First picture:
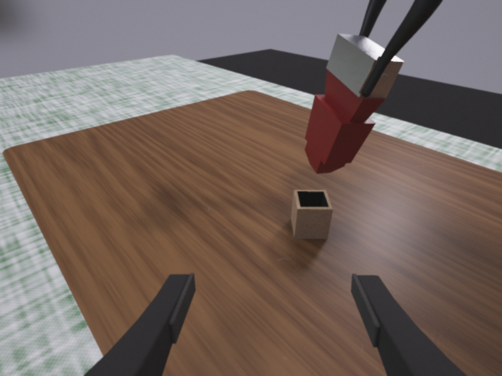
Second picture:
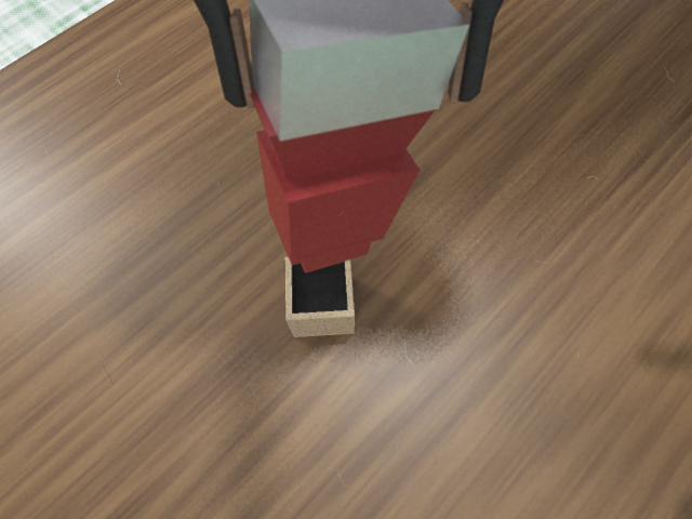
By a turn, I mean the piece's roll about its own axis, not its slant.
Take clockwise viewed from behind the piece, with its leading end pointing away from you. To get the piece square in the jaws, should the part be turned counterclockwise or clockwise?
clockwise
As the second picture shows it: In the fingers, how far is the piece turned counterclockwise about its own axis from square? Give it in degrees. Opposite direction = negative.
23
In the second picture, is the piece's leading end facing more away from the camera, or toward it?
away
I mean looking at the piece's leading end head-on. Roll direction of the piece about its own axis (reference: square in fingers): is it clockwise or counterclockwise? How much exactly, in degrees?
23 deg clockwise
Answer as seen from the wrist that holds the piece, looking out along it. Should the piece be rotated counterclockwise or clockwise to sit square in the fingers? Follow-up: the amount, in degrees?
23 deg clockwise
